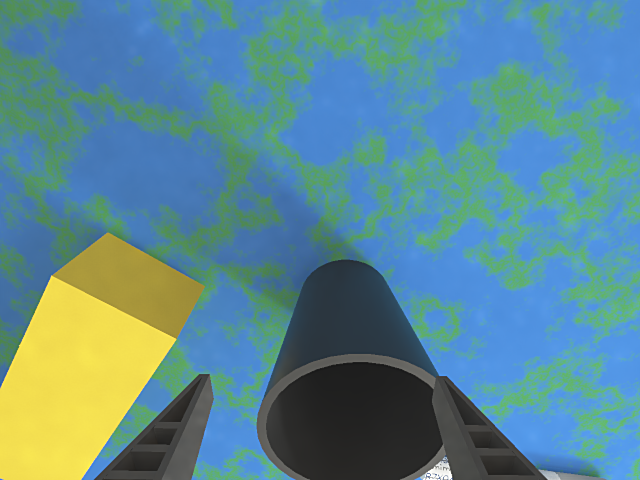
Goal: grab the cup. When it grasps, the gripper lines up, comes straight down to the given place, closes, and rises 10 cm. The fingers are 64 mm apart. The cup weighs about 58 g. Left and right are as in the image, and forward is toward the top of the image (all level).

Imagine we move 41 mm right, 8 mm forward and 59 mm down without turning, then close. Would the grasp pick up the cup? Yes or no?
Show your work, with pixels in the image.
Open fingertips: [345, 263] and [498, 264]
Their height above the table: 42 mm
Way in: a finger hits the cup at [351, 355].
Answer: No
